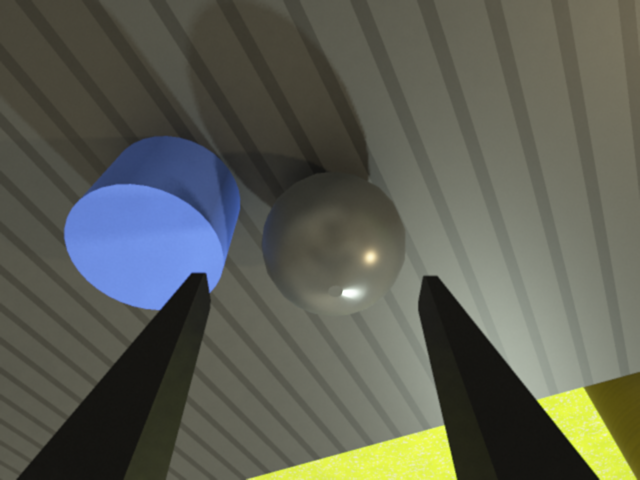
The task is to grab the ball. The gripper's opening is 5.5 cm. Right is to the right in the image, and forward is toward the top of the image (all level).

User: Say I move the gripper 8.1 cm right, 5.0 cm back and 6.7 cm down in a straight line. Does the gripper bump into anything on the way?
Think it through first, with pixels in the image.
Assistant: Path of the gripper's tip: (314, 288) to (498, 274)
Height above the table: 8.7 cm to 2.0 cm
After 5.2 cm, a finger hits the ball at (338, 285).
Answer: Yes.
